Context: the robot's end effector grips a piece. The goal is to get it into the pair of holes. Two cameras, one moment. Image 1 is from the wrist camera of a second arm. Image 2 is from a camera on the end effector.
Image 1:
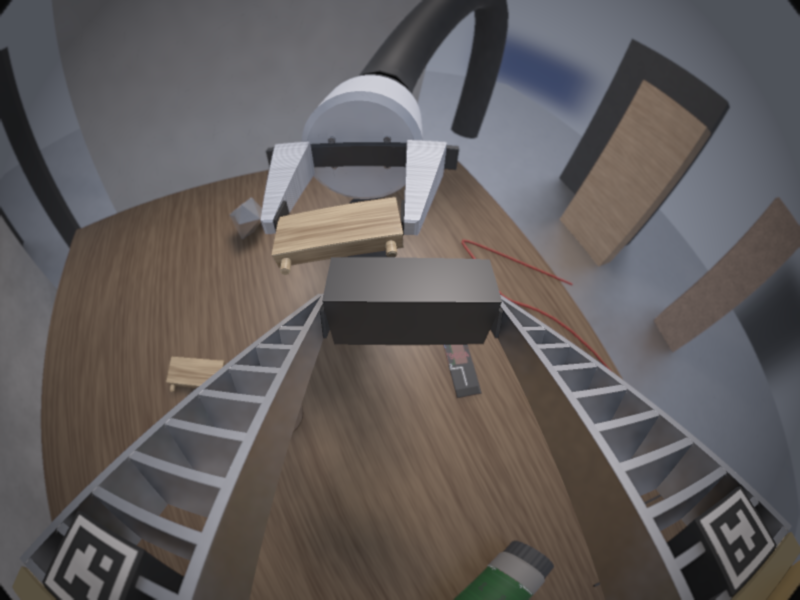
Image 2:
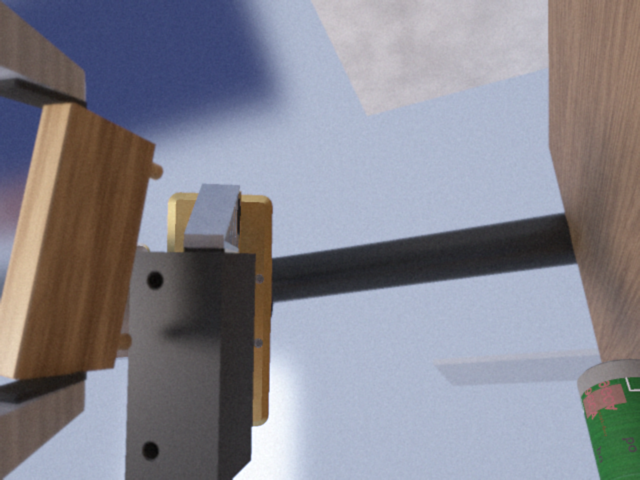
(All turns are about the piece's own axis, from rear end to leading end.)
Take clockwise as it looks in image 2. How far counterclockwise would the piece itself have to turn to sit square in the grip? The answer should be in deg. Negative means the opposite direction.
4.7
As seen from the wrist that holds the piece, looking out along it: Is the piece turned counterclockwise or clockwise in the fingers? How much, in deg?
clockwise, 4.7°
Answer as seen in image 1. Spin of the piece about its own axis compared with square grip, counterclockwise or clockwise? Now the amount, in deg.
counterclockwise, 4.7°
